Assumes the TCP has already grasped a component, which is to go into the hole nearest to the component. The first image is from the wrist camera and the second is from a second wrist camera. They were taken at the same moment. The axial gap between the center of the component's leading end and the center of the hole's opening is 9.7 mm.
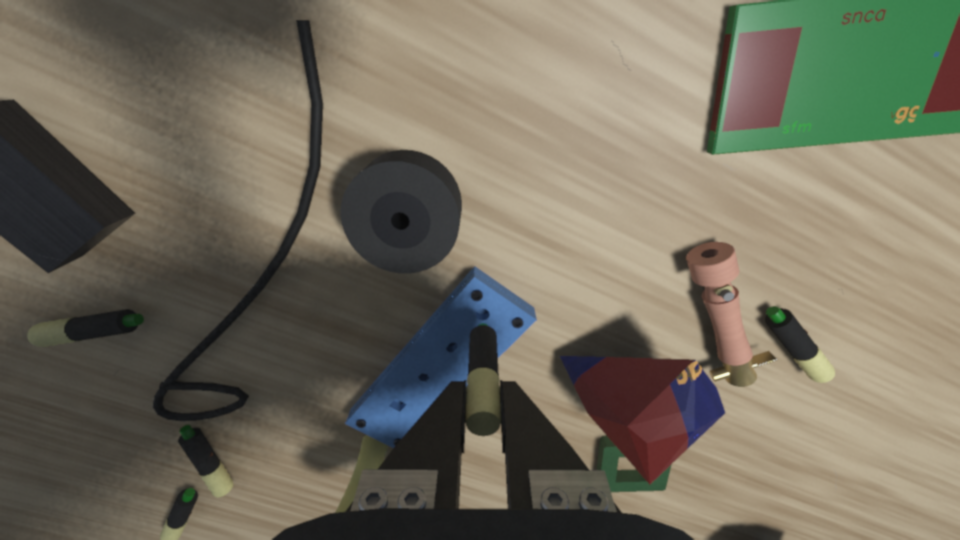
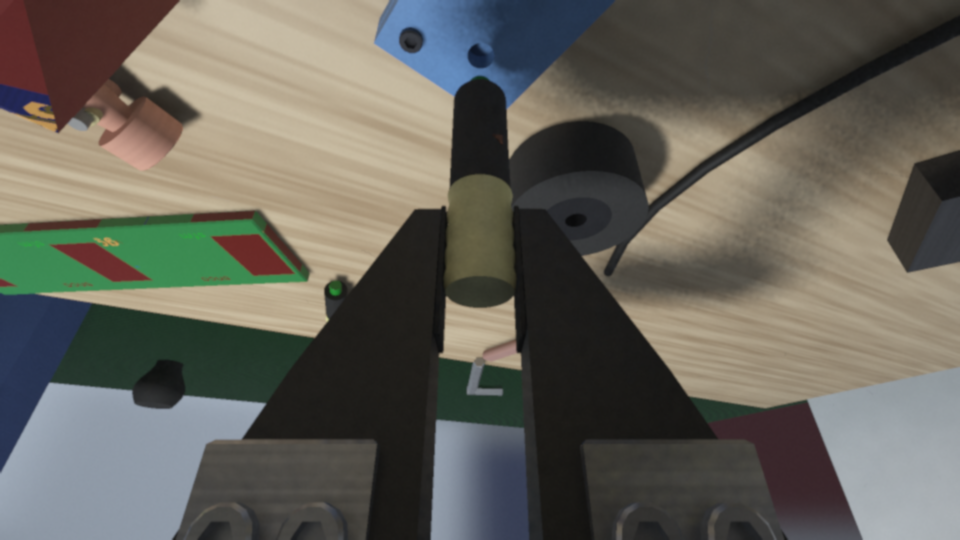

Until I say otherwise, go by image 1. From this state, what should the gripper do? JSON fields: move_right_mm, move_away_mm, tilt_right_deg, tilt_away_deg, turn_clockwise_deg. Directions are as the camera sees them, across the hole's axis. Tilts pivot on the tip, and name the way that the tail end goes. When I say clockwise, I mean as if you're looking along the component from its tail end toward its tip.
{"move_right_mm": -0.2, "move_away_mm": 0.2, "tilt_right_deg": 0, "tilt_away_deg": 0, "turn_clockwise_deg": 0}
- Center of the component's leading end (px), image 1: [483, 328]
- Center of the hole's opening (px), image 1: [482, 314]
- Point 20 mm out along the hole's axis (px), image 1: [482, 345]
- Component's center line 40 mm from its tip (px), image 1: [483, 408]
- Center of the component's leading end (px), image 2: [479, 86]
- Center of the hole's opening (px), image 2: [480, 56]
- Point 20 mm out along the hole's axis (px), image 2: [480, 120]
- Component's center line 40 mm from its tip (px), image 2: [479, 258]
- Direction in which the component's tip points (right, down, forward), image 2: [0.00, -0.86, 0.51]
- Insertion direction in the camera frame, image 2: [0.00, -0.86, 0.51]
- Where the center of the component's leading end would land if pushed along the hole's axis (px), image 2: [480, 57]
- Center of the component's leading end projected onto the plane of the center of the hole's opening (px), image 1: [483, 314]
